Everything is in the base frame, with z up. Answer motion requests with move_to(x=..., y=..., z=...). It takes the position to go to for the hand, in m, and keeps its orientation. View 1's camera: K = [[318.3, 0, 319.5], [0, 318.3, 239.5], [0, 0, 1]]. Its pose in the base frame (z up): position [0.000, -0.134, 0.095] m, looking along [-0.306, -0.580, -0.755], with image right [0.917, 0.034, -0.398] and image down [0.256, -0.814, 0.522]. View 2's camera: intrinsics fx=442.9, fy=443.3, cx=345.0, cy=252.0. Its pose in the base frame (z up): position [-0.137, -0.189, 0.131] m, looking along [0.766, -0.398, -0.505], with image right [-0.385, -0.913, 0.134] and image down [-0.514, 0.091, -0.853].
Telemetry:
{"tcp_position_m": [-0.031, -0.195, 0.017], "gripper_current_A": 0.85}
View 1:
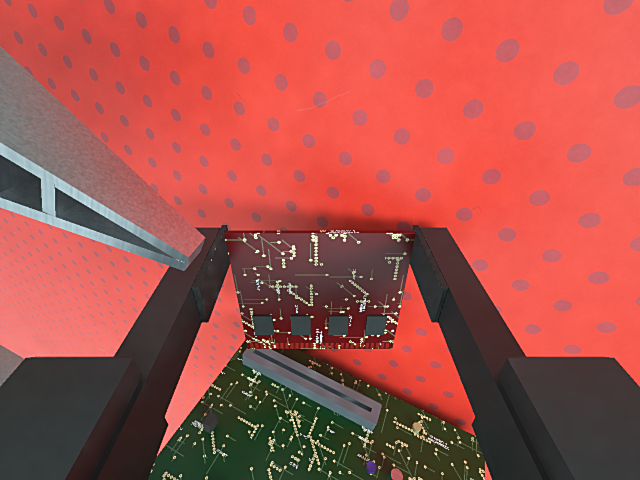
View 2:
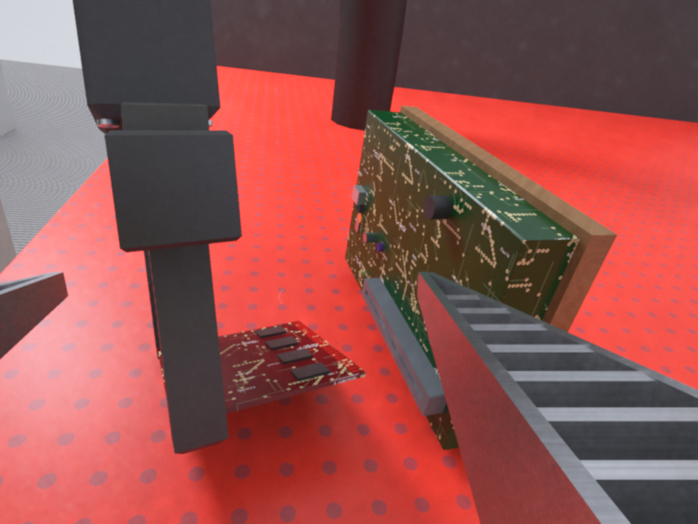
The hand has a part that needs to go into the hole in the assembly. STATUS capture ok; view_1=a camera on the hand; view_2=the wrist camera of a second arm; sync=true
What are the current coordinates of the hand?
[-0.031, -0.195, 0.017]
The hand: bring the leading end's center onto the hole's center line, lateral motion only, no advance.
move_to(x=-0.032, y=-0.195, z=0.018)
